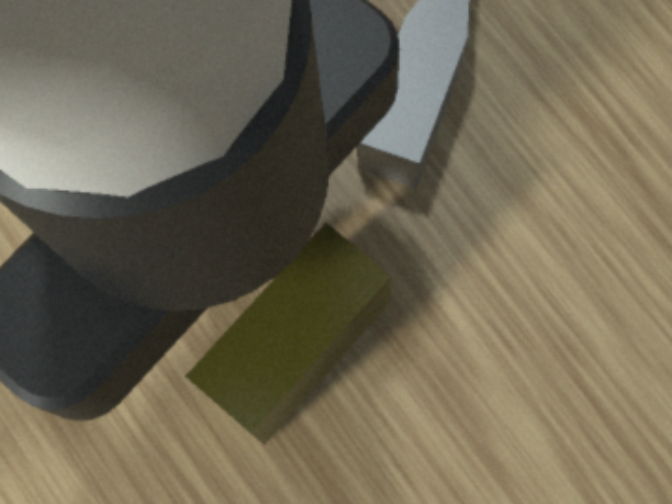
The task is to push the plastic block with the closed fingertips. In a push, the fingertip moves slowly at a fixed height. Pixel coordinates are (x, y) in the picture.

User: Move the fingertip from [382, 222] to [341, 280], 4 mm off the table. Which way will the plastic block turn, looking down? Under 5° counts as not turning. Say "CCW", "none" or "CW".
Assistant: none
